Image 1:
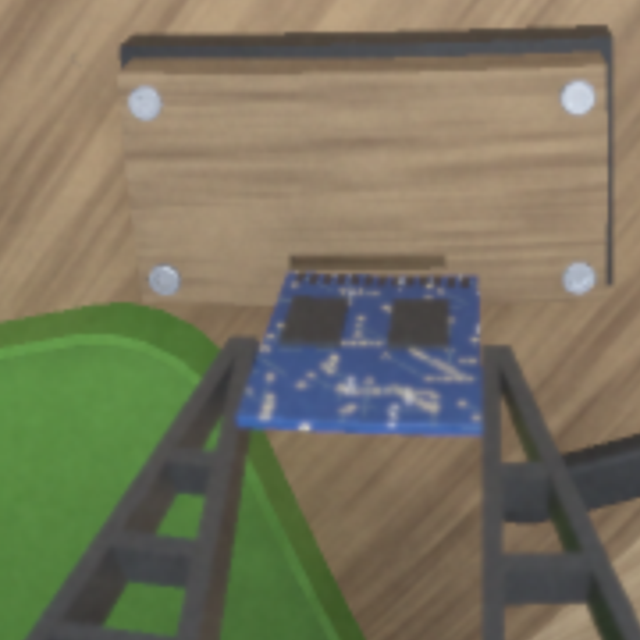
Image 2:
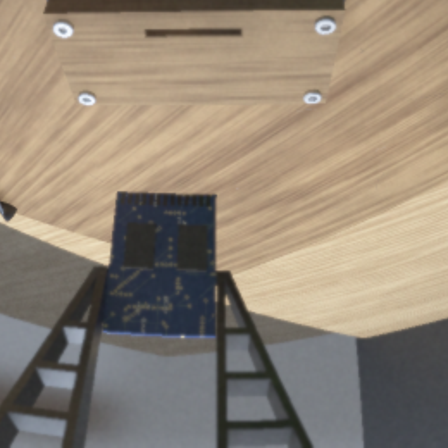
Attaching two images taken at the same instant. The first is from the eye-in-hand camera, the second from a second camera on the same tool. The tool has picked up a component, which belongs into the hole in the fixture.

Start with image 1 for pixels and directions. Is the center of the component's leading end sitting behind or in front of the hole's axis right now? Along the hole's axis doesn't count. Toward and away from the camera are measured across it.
in front

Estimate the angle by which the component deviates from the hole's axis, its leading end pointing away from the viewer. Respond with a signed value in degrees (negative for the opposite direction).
0

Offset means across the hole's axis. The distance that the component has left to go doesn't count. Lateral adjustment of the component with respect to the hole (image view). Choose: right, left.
Left
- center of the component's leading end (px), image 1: (382, 279)
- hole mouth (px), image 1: (366, 263)
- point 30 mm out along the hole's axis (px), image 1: (351, 338)
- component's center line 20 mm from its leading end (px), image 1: (372, 343)
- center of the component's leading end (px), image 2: (166, 194)
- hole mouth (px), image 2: (193, 33)
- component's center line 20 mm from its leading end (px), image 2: (162, 260)
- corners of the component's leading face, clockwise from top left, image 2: (116, 190), (216, 193), (216, 196), (117, 193)
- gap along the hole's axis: 44.9 mm
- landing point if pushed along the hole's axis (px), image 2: (175, 70)
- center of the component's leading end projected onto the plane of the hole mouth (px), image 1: (399, 174)

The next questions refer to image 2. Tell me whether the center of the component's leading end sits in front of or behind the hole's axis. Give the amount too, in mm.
19.0 mm behind

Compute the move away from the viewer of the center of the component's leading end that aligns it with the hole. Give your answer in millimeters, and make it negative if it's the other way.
-19.0
